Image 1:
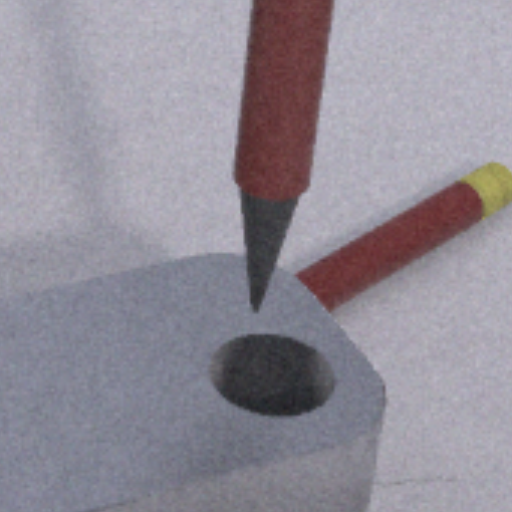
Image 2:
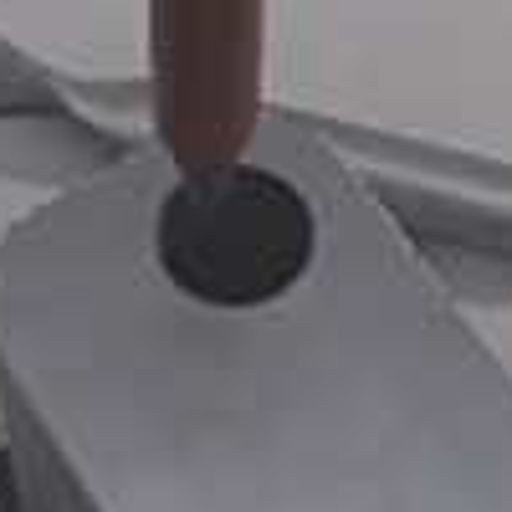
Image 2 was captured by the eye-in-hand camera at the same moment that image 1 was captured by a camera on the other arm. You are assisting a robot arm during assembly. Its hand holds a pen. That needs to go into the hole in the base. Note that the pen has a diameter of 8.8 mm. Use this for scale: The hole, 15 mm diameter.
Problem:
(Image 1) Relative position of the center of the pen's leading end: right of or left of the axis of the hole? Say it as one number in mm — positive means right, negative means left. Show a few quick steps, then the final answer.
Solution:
Bottom at [255, 310], hole at [271, 374]
Gap along the axis ≈ 6.9 mm
Pushed straight in, it lands at [249, 356]
Its miss has a component of 24.4 px left
Scale that way ≈ 8.48 px/mm
Offset = 24.4 / 8.48 = 2.9 mm
=> -2.9
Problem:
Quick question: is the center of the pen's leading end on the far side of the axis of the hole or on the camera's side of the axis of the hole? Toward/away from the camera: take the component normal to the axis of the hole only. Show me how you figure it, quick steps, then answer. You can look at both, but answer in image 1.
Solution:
Image 1: bottom at [255, 310], hole at [271, 374]
Image 2: bottom at [205, 225], hole at [234, 234]
Let g be the gap along the axis, d the offset away from image 1's camera, and s the offset to the right in image 1
s ≈ -2.9 mm
In image 1 it looks 7.0 mm out along the axis: 0.77 g + 0.64 d + 0.01 s = 7.0
In image 2 it looks -2.6 mm across the axis (right is positive): -1.0 d - 0.03 s = -2.6
Solving: g = 6.9 mm, d = 2.7 mm
=> Far side
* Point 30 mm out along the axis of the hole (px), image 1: [299, 162]
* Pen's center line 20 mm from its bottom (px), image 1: [272, 169]
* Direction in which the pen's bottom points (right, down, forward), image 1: [-0.05, 0.87, 0.50]
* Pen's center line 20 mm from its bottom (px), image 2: [205, 108]
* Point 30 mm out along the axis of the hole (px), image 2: [239, 58]
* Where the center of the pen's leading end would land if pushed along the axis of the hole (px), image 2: [205, 261]
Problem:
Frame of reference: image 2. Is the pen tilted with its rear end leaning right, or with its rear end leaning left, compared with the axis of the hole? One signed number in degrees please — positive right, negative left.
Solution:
0
